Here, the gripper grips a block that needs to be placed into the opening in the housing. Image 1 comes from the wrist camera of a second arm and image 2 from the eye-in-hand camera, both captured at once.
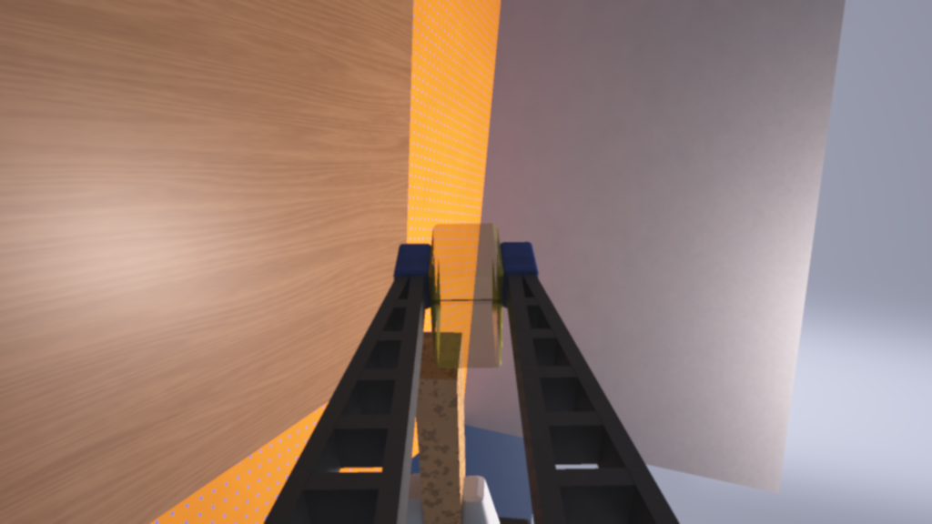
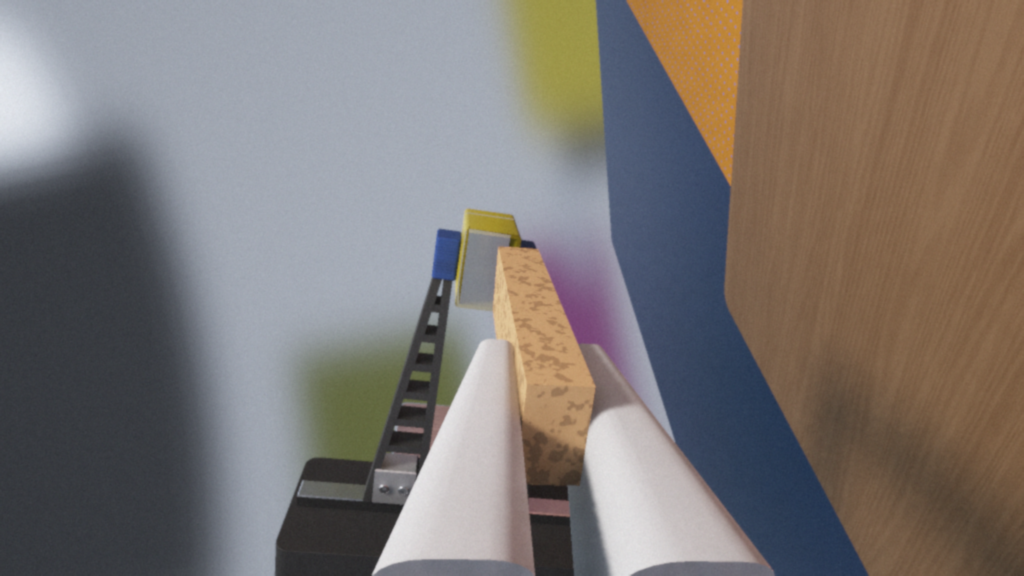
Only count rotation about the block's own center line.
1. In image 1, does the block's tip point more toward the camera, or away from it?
toward
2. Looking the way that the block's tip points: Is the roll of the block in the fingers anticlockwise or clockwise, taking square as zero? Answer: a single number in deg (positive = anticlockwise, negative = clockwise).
0
